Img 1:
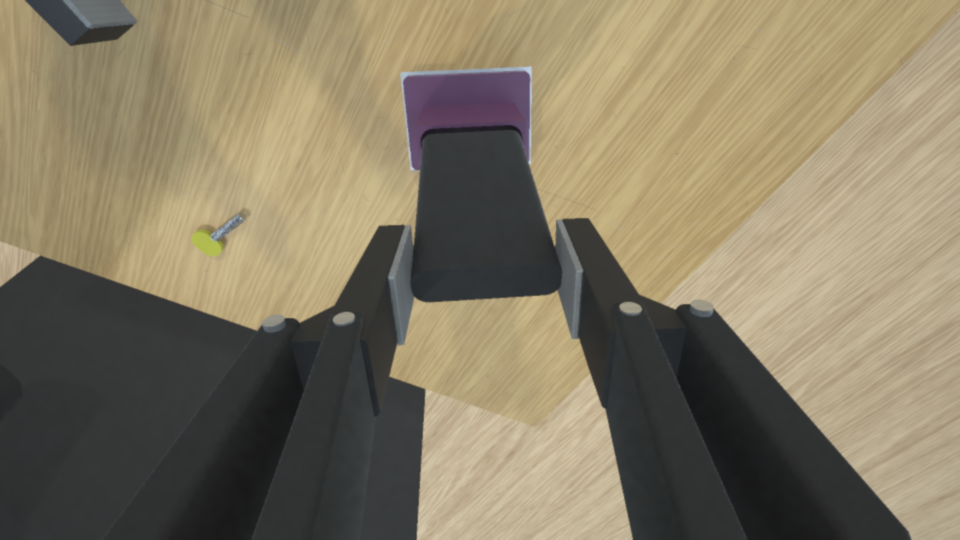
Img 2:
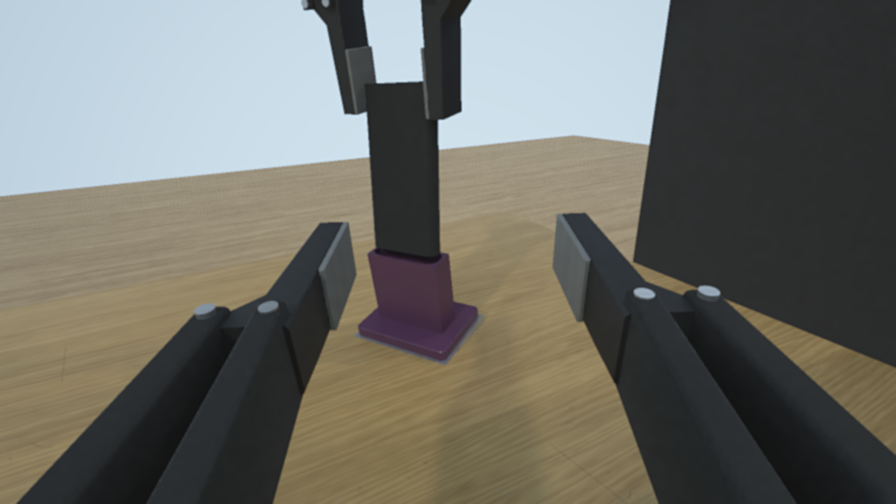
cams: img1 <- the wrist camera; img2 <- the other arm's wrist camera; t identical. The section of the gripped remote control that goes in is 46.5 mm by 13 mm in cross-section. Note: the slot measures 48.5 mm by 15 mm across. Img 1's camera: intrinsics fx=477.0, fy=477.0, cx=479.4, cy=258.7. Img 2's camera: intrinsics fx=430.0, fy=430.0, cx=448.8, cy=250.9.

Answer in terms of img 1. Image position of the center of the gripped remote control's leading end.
[471, 145]
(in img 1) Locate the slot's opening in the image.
[471, 142]
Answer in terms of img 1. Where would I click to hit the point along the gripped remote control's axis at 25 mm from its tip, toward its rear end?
[474, 169]
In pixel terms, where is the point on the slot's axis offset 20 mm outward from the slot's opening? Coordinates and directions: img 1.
[472, 153]
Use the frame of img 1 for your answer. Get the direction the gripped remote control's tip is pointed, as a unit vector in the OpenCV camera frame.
[-0.06, -0.61, 0.79]
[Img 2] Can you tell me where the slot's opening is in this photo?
[407, 253]
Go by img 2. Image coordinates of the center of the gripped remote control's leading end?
[407, 249]
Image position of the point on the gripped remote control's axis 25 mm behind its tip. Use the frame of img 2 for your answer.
[405, 211]
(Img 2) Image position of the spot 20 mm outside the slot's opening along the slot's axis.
[403, 225]
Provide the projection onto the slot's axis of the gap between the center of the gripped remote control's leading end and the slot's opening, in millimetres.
3.1
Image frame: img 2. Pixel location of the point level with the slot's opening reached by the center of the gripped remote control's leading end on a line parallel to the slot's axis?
[407, 253]
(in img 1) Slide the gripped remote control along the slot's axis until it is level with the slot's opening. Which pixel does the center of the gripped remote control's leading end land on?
[471, 143]
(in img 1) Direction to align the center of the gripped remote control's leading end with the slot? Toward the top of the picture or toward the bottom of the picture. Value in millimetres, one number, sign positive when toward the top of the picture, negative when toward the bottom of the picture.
0.4
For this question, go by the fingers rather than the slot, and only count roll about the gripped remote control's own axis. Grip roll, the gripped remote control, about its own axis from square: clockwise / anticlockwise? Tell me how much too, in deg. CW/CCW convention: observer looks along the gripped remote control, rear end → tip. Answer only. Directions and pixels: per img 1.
0.4° clockwise
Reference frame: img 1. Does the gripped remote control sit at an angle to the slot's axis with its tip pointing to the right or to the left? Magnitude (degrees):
1.1° left
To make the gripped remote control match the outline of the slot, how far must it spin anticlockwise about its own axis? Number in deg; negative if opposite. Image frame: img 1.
0.0
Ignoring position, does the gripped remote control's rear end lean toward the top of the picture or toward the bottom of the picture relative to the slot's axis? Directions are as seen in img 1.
down
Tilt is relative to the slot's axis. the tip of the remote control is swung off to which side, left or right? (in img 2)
left
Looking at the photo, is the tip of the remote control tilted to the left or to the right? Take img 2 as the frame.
To the left.
